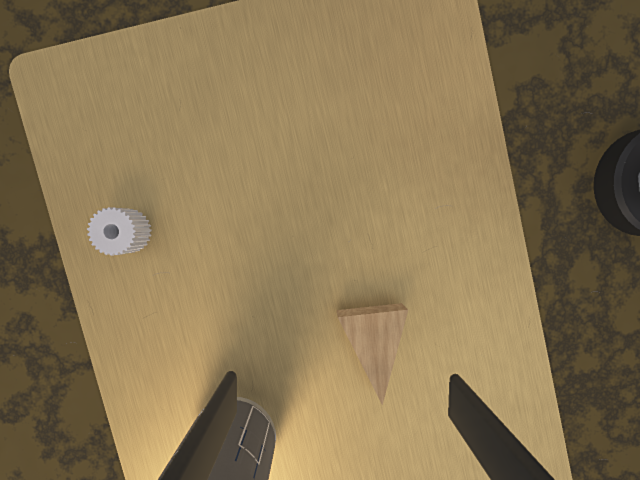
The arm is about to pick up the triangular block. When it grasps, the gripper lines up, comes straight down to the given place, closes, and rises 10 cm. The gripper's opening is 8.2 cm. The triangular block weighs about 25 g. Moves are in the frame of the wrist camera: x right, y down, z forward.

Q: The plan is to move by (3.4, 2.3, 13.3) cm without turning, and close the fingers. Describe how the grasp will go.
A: It's held firmly, and lifts cleanly.

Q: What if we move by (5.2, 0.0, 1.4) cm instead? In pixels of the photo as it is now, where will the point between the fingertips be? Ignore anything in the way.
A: (458, 377)

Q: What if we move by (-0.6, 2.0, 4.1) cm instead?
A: (325, 392)

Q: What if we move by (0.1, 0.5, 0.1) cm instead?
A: (344, 405)

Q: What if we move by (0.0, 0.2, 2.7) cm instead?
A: (338, 369)
